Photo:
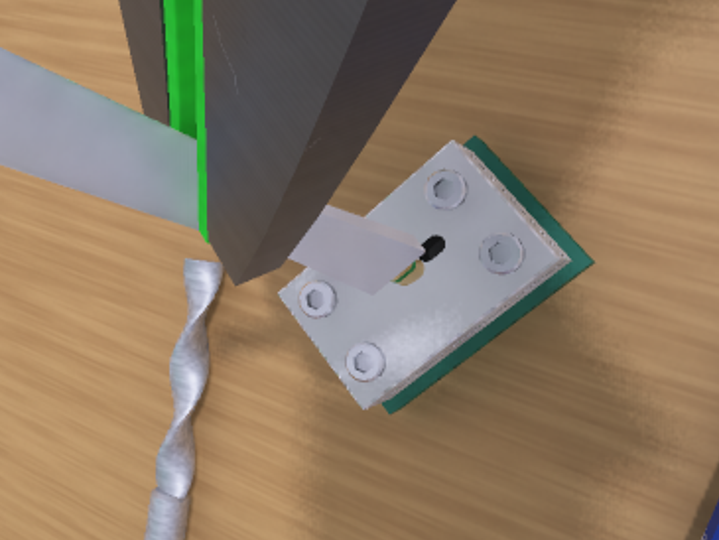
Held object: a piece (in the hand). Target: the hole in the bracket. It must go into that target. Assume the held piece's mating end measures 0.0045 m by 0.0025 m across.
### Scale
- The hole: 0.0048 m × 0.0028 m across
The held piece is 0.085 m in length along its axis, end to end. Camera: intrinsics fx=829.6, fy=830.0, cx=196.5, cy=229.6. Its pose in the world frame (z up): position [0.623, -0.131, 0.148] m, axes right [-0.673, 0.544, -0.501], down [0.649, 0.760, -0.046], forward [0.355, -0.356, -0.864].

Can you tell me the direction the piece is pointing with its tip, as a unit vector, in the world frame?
[0.00, 0.20, -0.98]
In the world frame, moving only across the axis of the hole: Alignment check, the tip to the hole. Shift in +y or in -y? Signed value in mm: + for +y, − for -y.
-3.5
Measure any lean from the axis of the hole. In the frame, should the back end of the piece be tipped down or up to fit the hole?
down
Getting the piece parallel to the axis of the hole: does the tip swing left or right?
left
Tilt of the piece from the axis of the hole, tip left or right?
right
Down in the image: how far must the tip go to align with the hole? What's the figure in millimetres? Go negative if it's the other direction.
-4.0
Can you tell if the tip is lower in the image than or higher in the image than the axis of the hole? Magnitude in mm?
lower, 4.0 mm
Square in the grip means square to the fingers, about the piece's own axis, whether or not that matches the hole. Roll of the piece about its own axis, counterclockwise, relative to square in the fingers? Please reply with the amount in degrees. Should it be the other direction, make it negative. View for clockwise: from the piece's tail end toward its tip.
0.0
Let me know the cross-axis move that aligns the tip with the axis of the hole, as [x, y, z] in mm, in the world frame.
[-2.1, -3.5, 0.0]
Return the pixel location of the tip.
[416, 275]
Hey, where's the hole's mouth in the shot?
[430, 248]
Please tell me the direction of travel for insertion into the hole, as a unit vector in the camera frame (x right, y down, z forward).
[0.50, 0.05, 0.86]
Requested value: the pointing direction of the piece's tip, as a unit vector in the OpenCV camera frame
[0.60, 0.20, 0.77]
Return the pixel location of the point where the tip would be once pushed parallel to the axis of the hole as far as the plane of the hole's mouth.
[435, 275]
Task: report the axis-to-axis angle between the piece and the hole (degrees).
11.7°
